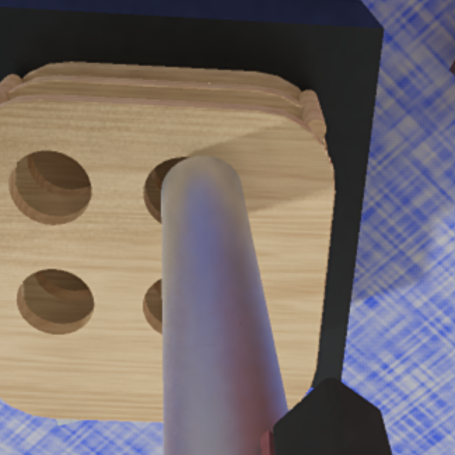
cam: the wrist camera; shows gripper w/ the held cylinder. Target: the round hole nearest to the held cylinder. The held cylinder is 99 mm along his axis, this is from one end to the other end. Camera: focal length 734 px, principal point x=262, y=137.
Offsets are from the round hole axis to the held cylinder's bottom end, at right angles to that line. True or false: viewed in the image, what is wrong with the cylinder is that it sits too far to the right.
True
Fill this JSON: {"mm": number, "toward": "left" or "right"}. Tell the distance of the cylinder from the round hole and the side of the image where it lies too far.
{"mm": 4.1, "toward": "right"}
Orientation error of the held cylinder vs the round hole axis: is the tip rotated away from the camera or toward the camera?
Toward
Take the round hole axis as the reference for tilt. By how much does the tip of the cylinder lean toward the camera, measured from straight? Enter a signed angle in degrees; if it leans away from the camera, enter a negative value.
4°
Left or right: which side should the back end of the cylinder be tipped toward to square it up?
Left
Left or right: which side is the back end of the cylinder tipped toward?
Right
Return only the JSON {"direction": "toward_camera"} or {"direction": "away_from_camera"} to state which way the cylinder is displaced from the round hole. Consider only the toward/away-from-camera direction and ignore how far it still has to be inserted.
{"direction": "toward_camera"}
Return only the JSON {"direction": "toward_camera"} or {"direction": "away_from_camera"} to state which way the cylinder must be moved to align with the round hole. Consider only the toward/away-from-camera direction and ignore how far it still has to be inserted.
{"direction": "away_from_camera"}
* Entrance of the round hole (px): x=184, y=194
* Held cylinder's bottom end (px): x=201, y=191
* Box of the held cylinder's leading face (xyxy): [161, 156, 242, 225]
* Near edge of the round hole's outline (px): x=189, y=157
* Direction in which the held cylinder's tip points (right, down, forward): [-0.13, -0.43, 0.89]
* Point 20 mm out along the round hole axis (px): x=177, y=234
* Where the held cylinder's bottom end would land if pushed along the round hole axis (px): x=202, y=189
